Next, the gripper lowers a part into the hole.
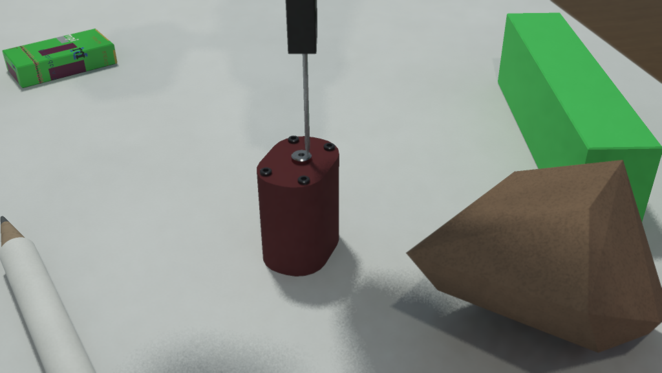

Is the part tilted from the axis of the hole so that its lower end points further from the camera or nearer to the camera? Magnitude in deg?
1° nearer
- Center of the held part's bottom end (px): (307, 154)
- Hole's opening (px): (301, 154)
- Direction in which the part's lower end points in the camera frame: [0.01, 0.84, 0.54]
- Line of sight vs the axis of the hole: 58°

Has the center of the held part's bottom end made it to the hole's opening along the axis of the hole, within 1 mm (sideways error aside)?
Yes
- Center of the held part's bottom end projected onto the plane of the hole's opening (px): (307, 154)
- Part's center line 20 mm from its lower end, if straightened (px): (306, 106)
